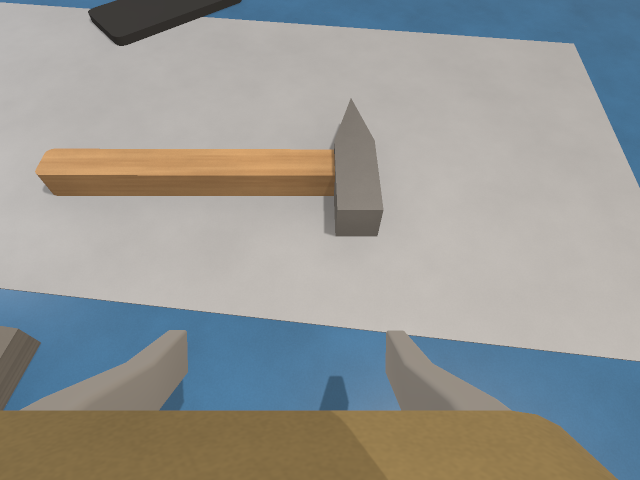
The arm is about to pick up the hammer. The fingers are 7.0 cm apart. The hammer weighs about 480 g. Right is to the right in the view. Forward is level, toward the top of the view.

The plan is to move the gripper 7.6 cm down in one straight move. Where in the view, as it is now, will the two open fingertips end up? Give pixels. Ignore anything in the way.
(226, 400) and (363, 400)

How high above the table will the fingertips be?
-1.3 cm

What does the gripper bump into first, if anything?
The table

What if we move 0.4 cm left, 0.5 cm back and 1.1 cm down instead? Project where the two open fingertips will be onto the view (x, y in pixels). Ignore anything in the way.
(181, 373) and (371, 374)

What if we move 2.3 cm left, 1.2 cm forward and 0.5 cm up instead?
(126, 313) and (321, 313)

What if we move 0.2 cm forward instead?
(188, 347) and (385, 347)

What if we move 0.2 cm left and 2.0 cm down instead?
(196, 368) and (374, 368)

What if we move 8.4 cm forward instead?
(221, 176) and (369, 177)

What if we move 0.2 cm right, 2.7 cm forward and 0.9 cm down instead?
(210, 294) and (380, 295)

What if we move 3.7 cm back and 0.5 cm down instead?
(168, 475) and (394, 475)

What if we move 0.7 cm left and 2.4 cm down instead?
(186, 371) and (360, 371)
